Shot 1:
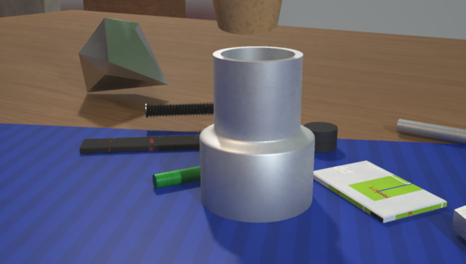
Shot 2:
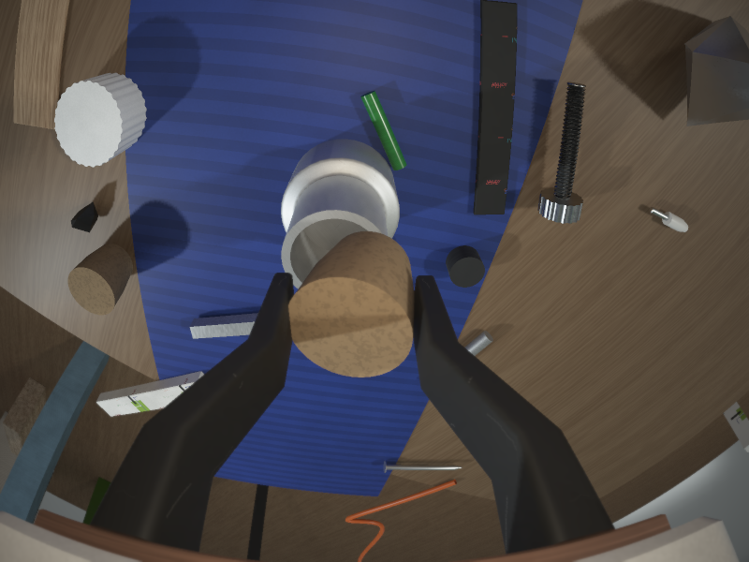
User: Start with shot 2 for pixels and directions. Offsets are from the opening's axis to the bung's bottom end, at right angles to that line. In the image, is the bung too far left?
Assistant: No

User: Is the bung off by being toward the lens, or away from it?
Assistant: Toward the lens, 4 mm.

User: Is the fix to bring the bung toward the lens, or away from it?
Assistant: Away from the lens, 4 mm.

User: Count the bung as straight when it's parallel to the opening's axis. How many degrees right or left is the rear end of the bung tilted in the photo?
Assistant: 12° left.

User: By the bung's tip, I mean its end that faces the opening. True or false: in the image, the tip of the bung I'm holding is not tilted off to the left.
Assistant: True
